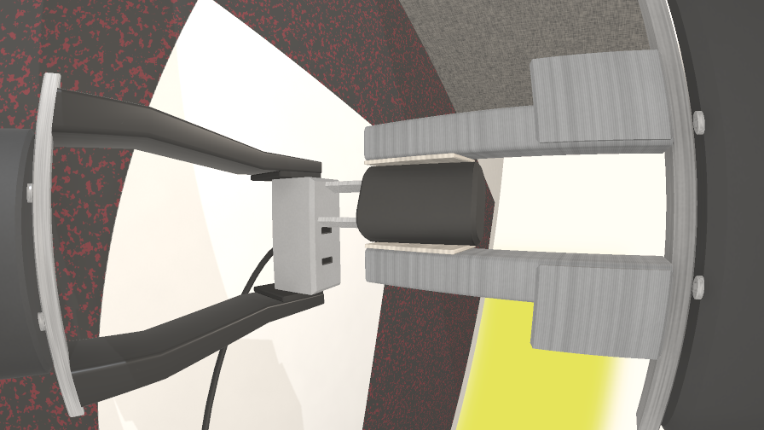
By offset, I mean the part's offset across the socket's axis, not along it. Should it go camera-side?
No.

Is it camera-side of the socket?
Yes.

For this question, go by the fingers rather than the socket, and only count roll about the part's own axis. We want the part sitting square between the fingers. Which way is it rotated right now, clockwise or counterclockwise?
Right now it's rotated clockwise, by 21°.

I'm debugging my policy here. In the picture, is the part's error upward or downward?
Upward

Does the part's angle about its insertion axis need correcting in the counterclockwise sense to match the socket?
Yes.

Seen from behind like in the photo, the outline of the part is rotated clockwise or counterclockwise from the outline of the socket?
clockwise
